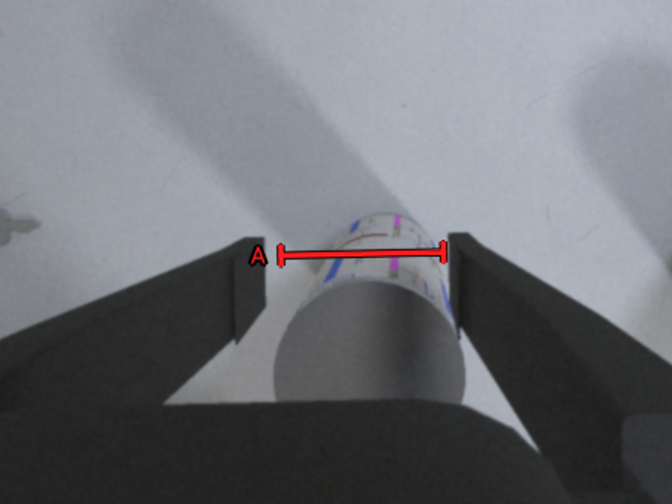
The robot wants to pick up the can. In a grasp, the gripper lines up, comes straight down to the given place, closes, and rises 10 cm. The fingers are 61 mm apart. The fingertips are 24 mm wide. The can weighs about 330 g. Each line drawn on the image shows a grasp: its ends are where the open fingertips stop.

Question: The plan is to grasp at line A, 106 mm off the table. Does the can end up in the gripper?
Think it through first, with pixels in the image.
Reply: Open fingertips: (281, 255) and (443, 252)
Way in: clear.
The fingers overlap it by 16 mm from their tips.
They meet a corner or a slope.
That's too steep for friction to hold.
Answer: No
